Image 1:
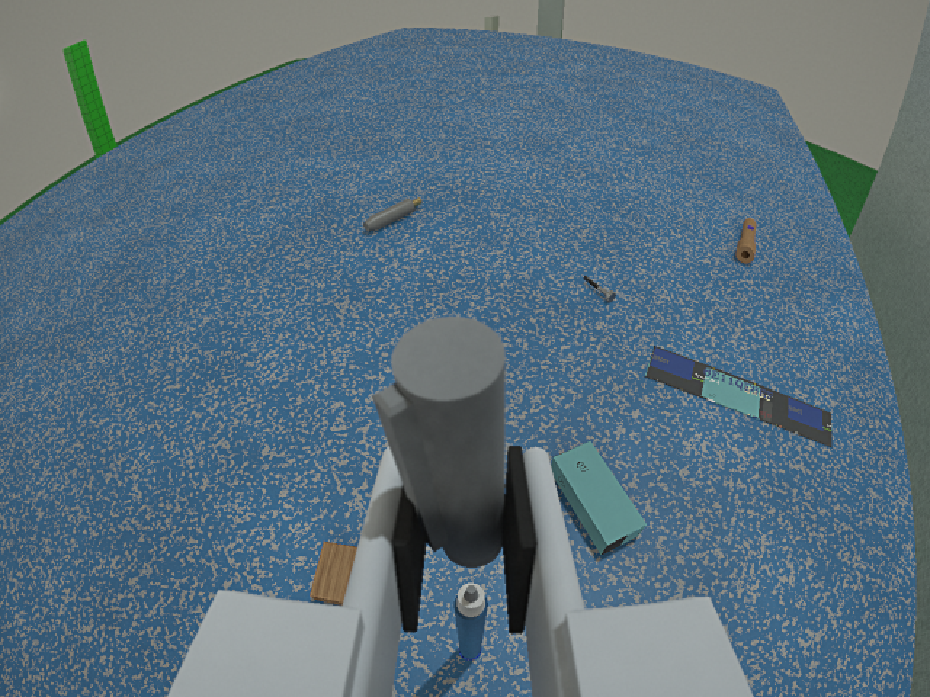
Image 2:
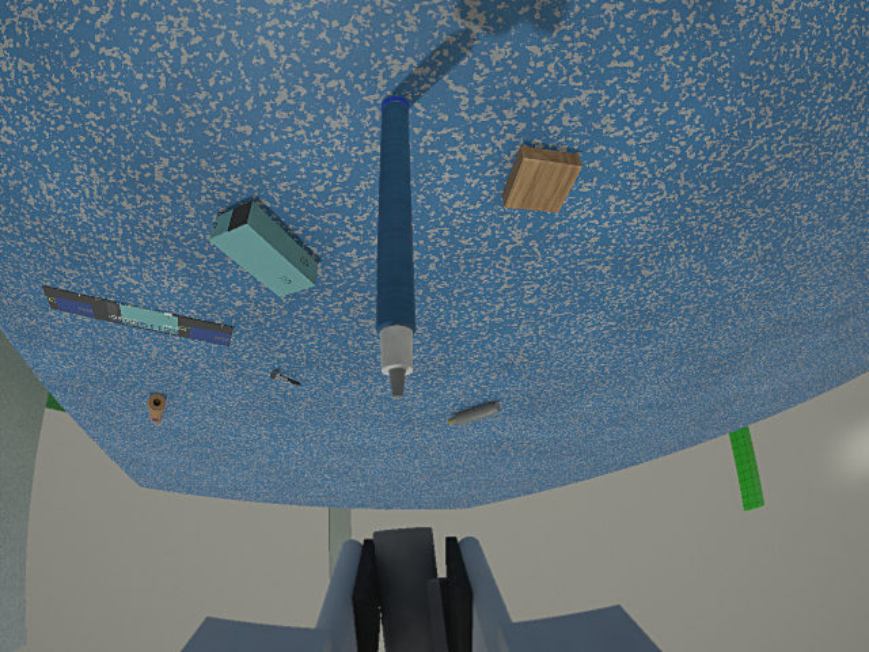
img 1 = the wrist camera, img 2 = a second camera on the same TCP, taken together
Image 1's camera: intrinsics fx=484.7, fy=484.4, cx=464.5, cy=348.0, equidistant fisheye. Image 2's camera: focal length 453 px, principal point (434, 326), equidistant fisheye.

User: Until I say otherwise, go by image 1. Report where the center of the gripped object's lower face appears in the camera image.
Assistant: (472, 539)
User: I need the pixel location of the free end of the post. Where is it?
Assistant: (471, 589)
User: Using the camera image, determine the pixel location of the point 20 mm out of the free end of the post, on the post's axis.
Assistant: (471, 557)
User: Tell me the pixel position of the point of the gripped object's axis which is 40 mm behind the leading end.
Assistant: (451, 384)
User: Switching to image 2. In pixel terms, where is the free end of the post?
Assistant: (397, 397)
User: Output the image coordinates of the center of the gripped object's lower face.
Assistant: (402, 529)
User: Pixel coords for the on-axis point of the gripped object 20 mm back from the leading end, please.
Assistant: (414, 642)
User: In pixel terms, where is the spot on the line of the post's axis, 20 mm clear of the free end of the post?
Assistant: (401, 509)
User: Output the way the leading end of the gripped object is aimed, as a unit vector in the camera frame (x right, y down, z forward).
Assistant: [-0.11, -0.88, 0.47]
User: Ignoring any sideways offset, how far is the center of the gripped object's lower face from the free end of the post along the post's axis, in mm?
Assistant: 23.4 mm
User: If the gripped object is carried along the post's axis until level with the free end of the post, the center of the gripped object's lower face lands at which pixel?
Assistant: (397, 400)
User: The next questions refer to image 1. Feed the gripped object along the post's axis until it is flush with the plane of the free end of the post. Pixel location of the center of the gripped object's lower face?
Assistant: (471, 580)
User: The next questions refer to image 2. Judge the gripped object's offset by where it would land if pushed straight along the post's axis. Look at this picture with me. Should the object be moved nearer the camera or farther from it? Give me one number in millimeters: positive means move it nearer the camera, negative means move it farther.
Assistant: +2.0 mm
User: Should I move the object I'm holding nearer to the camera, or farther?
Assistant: I should move it nearer.
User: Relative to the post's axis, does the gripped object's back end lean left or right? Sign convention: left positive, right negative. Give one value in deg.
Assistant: -3
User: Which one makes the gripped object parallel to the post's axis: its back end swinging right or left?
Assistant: left
